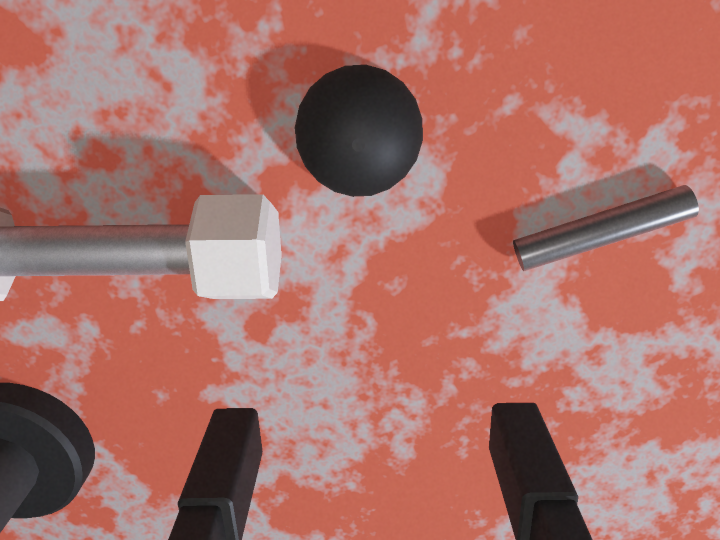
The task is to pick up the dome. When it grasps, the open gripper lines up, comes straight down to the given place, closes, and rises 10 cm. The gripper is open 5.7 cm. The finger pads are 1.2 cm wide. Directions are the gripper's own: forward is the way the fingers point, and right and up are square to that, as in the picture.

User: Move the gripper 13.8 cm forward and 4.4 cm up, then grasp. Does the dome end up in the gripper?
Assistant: No.
